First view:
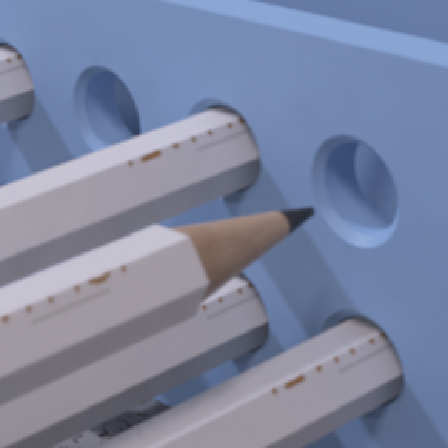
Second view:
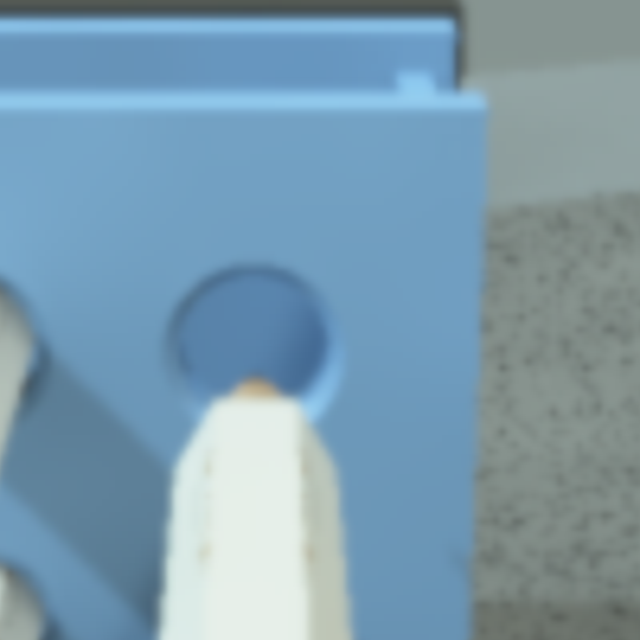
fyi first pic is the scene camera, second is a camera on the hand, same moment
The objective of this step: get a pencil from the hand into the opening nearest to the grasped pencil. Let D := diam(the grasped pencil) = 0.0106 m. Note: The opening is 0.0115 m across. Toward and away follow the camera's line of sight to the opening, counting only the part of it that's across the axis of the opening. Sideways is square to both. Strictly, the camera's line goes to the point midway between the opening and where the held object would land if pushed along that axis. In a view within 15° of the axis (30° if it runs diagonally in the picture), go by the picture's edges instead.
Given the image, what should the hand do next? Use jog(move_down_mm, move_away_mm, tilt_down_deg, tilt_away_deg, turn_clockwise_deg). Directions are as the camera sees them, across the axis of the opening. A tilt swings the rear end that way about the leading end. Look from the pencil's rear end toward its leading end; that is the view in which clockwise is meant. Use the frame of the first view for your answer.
jog(-0.1, 0.2, 0, 0, 0)
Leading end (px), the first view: [311, 210]
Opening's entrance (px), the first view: [354, 191]
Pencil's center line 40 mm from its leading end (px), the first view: [38, 329]
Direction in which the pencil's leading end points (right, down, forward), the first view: [0.74, -0.23, 0.64]
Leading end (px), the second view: [255, 381]
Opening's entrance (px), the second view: [253, 354]
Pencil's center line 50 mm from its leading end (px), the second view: [255, 621]
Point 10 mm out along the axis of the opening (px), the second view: [253, 391]
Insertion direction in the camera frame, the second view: [0.00, -0.44, 0.90]
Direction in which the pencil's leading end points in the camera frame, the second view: [0.00, -0.44, 0.90]
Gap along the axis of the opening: 7.4 mm
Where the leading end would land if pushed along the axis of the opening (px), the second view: [256, 354]
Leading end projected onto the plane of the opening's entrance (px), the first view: [355, 191]
